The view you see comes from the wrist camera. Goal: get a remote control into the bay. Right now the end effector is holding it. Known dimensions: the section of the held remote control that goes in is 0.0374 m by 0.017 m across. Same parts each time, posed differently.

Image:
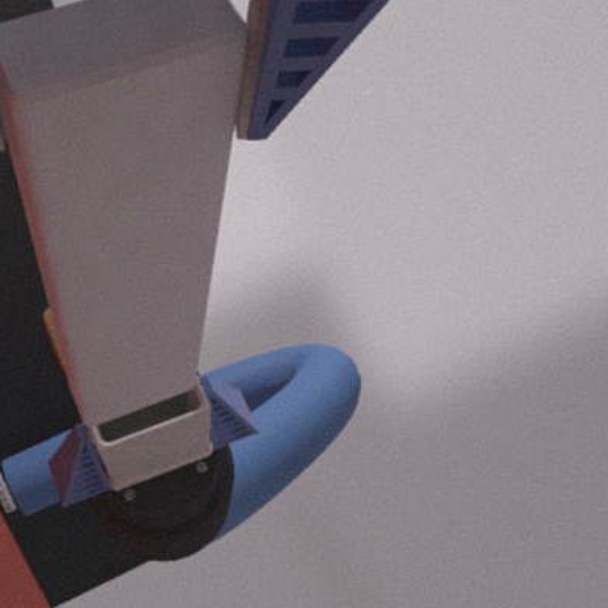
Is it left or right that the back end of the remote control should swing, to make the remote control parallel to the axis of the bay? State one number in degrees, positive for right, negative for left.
-4
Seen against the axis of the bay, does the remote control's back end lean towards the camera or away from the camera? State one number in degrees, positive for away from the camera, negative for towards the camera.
1
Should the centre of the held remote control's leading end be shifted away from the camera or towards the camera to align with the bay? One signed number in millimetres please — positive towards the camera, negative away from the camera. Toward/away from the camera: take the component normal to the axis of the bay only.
-5.9
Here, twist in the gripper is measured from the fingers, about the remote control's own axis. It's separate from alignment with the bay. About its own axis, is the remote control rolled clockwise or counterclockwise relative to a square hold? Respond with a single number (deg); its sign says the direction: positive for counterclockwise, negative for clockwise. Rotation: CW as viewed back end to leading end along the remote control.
19
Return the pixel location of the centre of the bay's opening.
[144, 403]

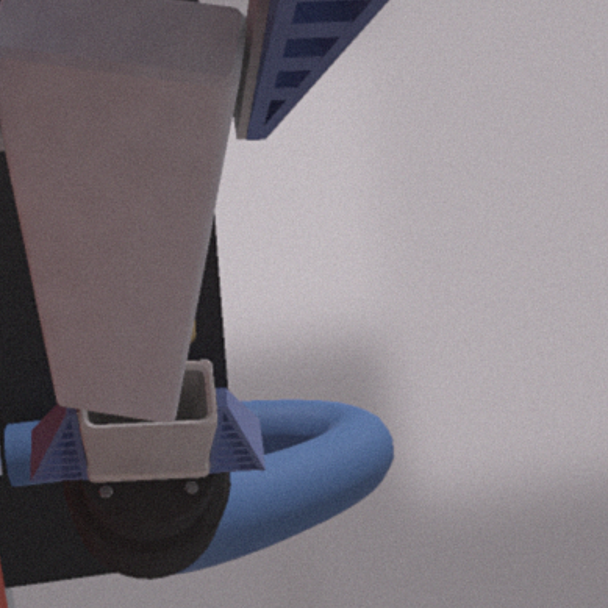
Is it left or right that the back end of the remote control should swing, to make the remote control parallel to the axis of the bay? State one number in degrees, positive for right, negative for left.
-2
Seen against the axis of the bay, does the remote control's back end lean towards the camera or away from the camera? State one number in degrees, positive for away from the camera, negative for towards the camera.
1
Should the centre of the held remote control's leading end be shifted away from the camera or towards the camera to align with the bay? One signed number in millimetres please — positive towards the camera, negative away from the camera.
0.5
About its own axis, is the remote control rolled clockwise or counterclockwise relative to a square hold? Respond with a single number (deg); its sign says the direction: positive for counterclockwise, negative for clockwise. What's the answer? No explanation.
-12
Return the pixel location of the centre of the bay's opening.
[146, 395]

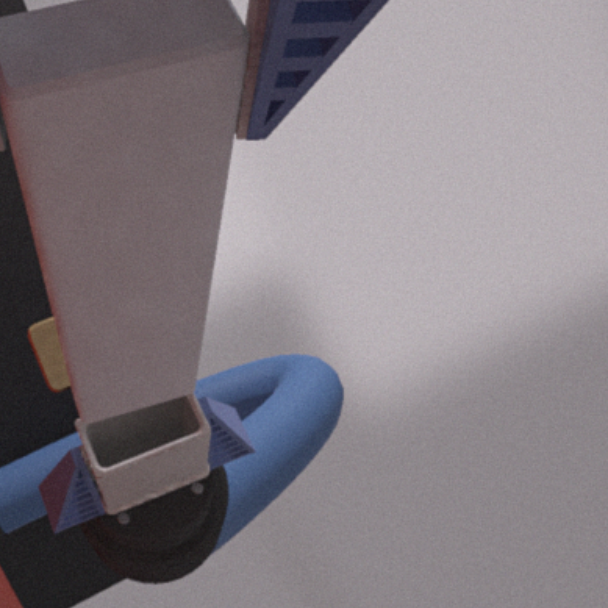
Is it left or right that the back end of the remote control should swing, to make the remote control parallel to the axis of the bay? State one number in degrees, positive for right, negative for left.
-2
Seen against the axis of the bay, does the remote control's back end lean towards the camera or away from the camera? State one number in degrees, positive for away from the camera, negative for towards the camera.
1
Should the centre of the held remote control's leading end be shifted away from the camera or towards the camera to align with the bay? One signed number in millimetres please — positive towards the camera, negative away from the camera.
4.3
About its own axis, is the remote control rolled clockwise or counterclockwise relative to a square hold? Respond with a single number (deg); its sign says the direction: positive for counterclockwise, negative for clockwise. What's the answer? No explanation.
15
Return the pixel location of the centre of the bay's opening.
[142, 426]

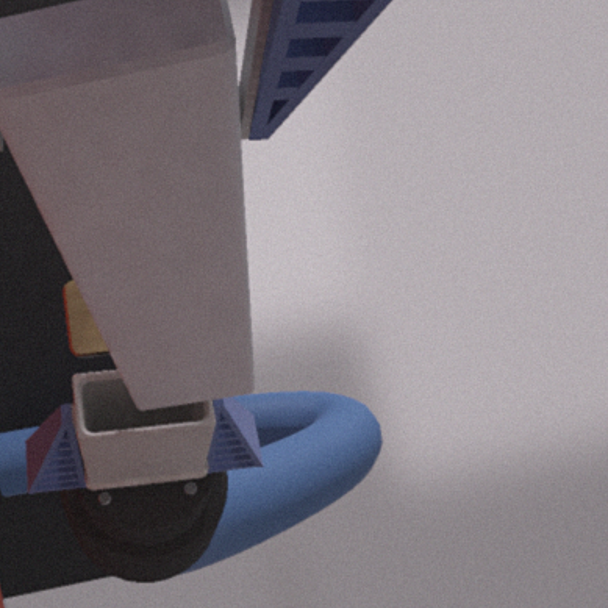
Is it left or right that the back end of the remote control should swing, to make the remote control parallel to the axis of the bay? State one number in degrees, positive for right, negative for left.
9
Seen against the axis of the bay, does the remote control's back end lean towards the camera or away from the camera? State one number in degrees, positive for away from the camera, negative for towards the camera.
-2
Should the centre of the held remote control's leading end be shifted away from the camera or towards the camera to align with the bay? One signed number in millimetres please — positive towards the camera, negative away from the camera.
7.0
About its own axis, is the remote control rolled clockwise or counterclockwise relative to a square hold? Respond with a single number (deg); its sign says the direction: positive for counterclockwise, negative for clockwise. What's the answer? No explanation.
3
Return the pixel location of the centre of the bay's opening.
[142, 399]
